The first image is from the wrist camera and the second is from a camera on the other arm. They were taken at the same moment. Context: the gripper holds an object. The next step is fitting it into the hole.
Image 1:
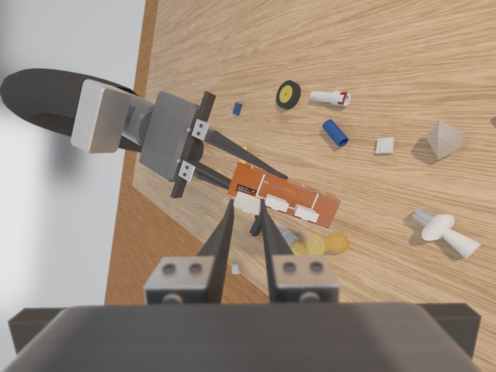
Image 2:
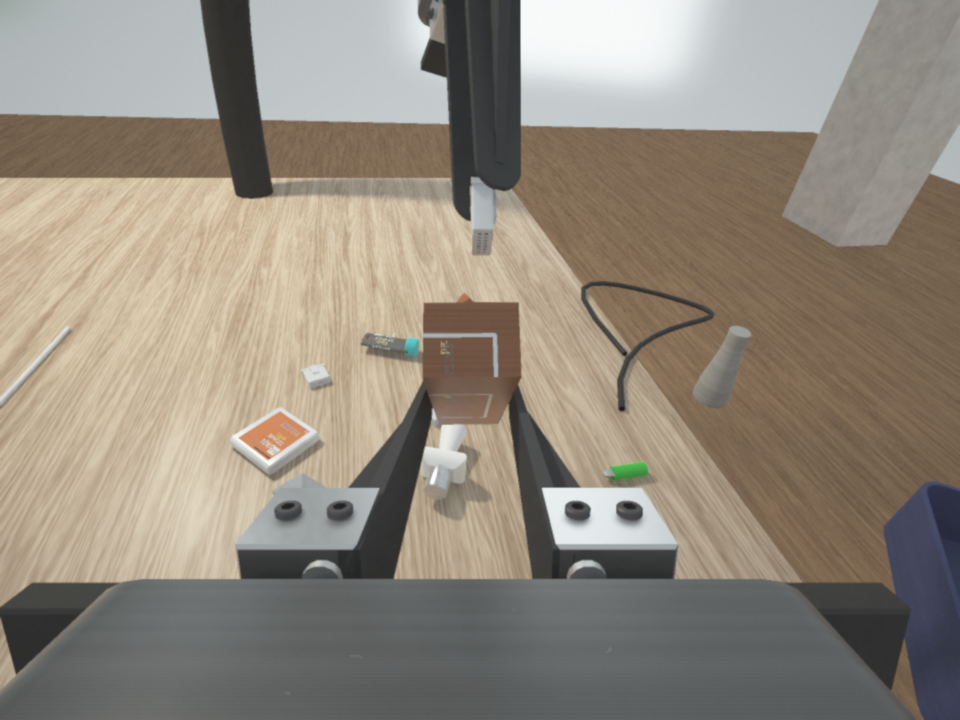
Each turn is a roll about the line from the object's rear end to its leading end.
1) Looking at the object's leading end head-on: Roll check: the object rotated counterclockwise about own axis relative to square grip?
yes
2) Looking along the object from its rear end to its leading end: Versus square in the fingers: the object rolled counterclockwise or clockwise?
clockwise
